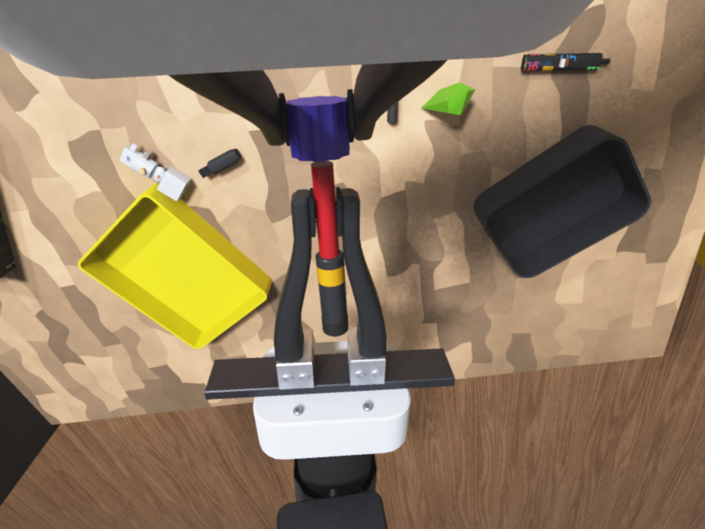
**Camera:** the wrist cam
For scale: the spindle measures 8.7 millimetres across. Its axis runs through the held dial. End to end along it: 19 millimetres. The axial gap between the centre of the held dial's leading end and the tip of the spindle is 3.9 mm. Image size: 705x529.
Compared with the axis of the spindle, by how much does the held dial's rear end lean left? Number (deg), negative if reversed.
0.0
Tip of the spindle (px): (321,163)
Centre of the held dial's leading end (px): (321,153)
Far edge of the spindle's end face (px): (321,160)
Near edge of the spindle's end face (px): (322,167)
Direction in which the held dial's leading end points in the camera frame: [0.04, 0.85, 0.52]
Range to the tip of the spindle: 15.8 cm
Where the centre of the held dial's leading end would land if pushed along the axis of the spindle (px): (321,163)
